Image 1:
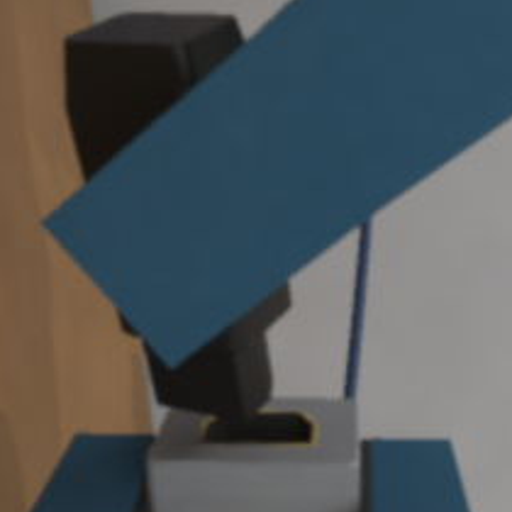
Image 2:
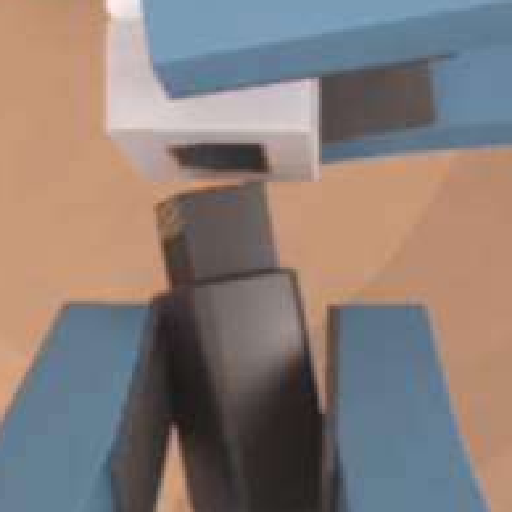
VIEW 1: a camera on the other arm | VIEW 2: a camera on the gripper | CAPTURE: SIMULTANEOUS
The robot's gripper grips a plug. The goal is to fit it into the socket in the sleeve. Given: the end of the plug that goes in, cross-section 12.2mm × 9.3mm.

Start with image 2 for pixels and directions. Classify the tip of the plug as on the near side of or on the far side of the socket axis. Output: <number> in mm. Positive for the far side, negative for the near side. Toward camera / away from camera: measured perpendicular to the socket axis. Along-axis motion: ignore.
4.7
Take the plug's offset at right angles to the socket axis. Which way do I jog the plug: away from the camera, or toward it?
toward
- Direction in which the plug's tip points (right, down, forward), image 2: [-0.18, -0.98, -0.07]
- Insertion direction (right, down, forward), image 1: [-0.02, 0.89, 0.45]
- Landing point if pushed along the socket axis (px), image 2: [204, 167]
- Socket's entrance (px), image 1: [259, 427]
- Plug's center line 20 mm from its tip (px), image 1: [190, 232]
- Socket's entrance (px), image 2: [220, 158]
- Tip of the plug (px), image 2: [204, 194]
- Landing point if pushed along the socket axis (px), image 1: [223, 419]
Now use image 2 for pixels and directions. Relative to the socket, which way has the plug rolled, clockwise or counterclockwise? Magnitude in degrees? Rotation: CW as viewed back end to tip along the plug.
26.5 degrees clockwise
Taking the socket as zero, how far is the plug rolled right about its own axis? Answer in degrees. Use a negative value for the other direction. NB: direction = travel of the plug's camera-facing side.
26.5
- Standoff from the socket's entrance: 3.0 mm
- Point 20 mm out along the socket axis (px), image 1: [254, 255]
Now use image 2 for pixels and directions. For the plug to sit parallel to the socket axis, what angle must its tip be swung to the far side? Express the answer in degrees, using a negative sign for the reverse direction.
4.9
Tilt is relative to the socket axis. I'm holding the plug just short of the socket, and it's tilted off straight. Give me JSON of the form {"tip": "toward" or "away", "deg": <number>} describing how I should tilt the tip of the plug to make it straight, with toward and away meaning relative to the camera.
{"tip": "away", "deg": 4.9}
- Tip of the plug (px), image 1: [222, 395]
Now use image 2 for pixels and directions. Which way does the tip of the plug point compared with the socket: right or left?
Left
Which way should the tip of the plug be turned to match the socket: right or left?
Right
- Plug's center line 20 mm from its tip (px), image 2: [237, 372]
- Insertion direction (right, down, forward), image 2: [0.00, -1.00, 0.04]
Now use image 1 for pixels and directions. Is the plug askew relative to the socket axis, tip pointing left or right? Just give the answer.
Right
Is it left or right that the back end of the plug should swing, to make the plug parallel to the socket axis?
Right
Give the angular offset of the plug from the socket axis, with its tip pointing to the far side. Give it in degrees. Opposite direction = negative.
9.8
